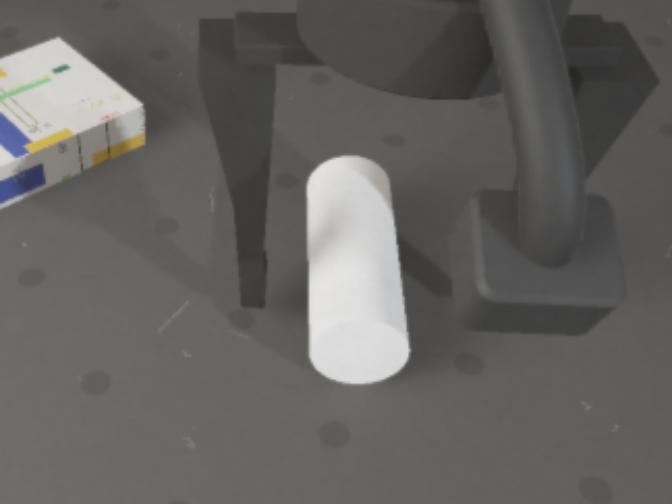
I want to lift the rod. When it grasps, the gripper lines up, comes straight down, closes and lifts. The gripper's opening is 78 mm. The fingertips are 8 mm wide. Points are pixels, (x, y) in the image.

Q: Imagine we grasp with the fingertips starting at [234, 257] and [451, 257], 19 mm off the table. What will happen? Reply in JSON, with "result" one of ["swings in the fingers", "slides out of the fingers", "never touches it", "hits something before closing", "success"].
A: {"result": "success"}
